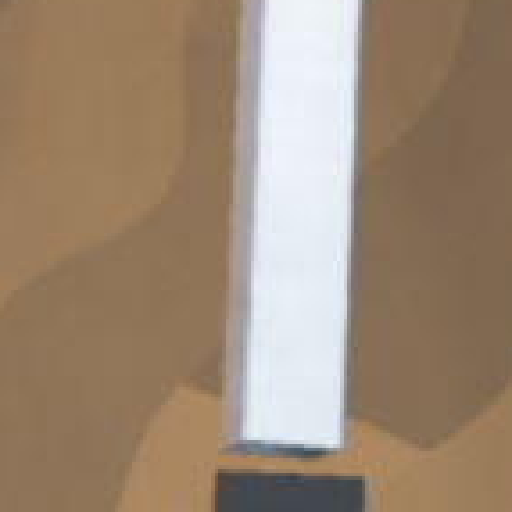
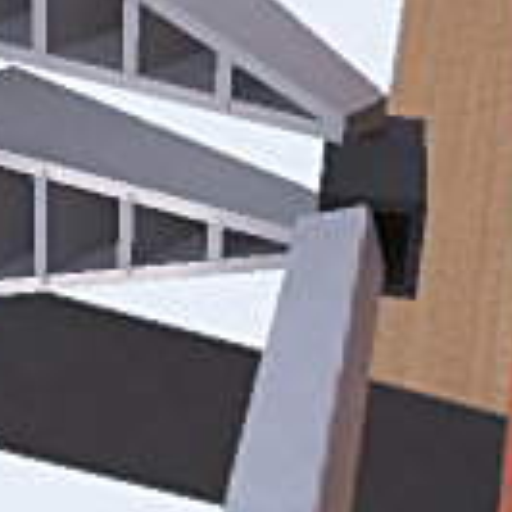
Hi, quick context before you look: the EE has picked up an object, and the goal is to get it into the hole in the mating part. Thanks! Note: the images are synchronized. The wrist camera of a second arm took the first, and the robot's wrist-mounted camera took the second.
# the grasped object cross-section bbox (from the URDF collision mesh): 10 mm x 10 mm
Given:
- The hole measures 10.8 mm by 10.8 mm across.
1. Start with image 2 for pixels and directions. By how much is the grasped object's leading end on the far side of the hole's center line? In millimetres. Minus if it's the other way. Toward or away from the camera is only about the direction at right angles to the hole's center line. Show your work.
Image 2: tip at [340, 245], hole at [368, 247]
Image 1: tip at [280, 450], hole at [291, 485]
Let g be the gap along the axis, d the offset away from image 2's camera, and s the offset to the right in image 2
s ≈ -3.7 mm
In image 2 it looks -0.1 mm out along the axis: 0.41 g + 0.91 d + 0.02 s = -0.1
In image 1 it looks 3.4 mm out along the axis: 0.99 g - 0.01 d - 0.17 s = 3.4
Solving: g = 2.8 mm, d = -1.3 mm
So: -1.3
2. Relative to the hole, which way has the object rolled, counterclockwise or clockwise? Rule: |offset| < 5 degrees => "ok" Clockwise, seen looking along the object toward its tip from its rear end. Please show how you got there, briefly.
Across its tip, its midline runs from [304, 251] to [377, 239]
Matched to the hole, that would run from [303, 241] to [378, 249]
So it's rolled about 18° counterclockwise
So: counterclockwise
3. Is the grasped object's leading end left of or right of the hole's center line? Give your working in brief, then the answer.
Tip at [340, 245], hole at [368, 247]
Gap along the axis ≈ 2.8 mm
Pushed straight in, it lands at [341, 236]
Its miss has a component of 27.1 px left
Scale that way ≈ 7.42 px/mm
Offset = 27.1 / 7.42 = 3.7 mm
So: left
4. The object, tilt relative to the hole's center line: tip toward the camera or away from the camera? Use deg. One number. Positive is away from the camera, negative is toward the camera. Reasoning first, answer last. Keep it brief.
Tip at [340, 245]
50 mm back along its center line: [304, 433]
If it were straight, that would be at [327, 436]
The difference has a component of 1.7 px toward the camera
At about 7.93 px/mm, that's 1.7 / 7.93 = 0.2 mm
Its rear end leans asin(0.2 / 50) = 0° that way
So: 0
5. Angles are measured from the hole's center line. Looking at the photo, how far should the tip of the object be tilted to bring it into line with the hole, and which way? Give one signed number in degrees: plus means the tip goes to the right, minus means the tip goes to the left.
-3°
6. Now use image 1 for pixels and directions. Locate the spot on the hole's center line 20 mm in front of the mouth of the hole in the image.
[299, 293]
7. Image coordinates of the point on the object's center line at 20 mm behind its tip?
[288, 252]
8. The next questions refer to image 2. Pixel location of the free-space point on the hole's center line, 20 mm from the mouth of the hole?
[365, 313]
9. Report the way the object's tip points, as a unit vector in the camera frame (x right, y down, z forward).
[0.09, -0.51, 0.85]
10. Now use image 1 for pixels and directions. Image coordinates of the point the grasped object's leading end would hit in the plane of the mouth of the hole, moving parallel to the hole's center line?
[278, 478]
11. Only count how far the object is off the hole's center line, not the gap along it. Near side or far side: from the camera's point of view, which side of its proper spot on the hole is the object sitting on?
Near side
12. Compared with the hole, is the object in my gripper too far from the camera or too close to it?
It's too close to the camera.
